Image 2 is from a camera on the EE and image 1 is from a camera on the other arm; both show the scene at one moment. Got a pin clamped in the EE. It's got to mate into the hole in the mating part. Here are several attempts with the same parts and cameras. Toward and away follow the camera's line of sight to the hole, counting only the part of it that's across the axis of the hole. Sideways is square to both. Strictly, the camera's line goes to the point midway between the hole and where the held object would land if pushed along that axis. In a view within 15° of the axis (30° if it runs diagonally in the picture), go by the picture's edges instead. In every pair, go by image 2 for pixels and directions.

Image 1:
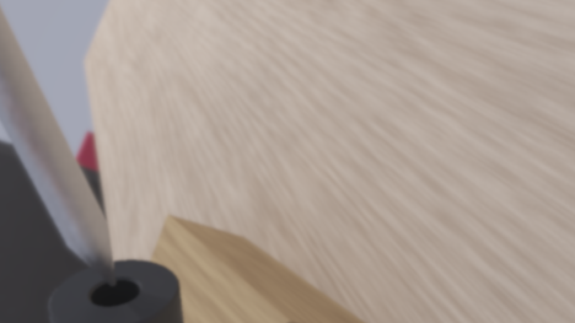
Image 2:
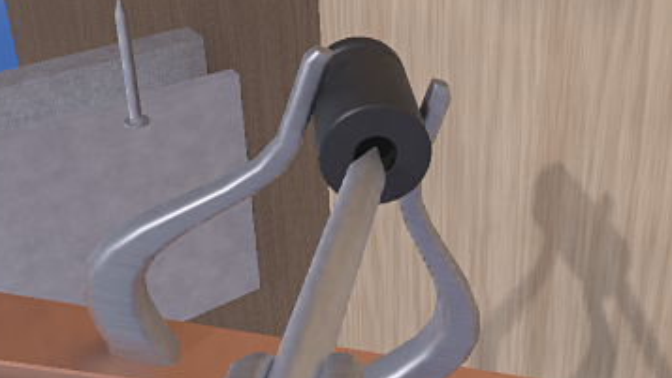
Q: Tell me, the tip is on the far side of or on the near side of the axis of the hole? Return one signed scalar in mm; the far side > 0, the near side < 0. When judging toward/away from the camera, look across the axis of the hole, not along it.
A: -1.5
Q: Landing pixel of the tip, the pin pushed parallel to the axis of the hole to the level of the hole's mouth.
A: (375, 148)
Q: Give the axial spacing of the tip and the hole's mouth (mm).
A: 0.3

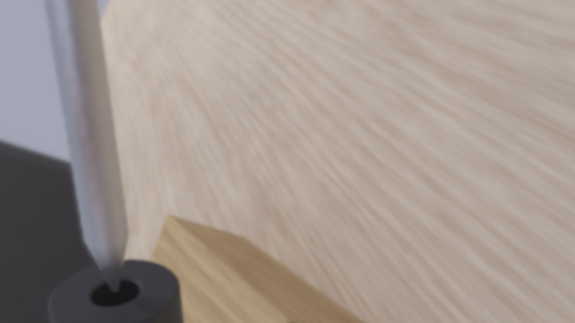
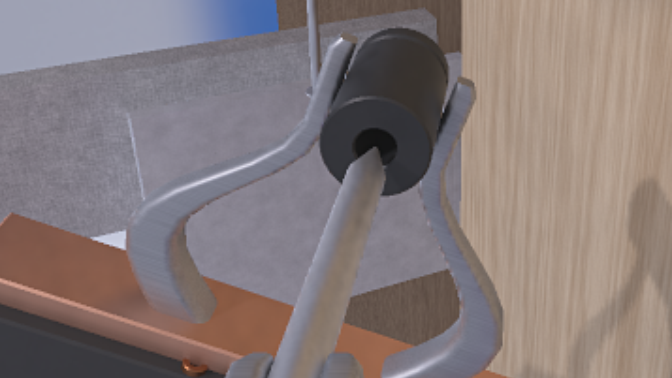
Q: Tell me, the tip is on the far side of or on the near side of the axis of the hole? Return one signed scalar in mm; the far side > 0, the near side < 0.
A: 0.0
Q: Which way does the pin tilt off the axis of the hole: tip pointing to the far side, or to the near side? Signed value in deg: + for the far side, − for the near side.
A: 0
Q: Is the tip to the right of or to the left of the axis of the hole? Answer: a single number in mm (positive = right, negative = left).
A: 0.0
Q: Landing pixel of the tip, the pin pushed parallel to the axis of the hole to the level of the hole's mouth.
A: (375, 148)
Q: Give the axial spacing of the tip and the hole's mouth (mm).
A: 0.1
